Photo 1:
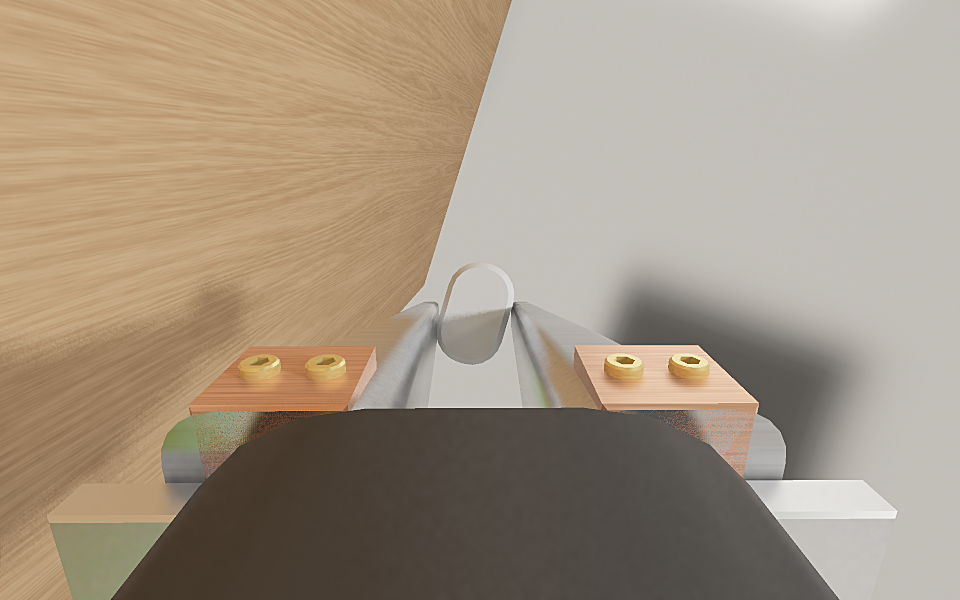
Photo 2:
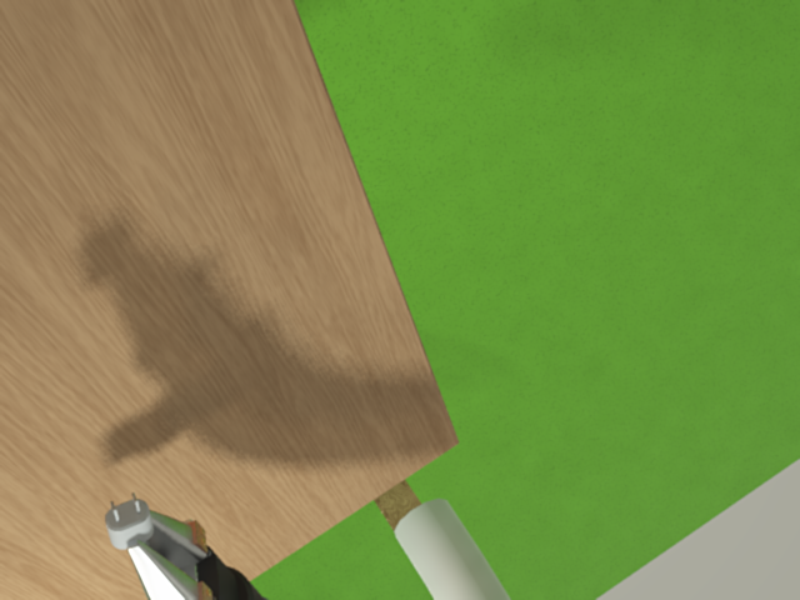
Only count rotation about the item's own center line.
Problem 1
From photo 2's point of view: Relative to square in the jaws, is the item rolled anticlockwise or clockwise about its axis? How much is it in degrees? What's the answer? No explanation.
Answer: 16 deg anticlockwise
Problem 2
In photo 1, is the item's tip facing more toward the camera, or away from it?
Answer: away
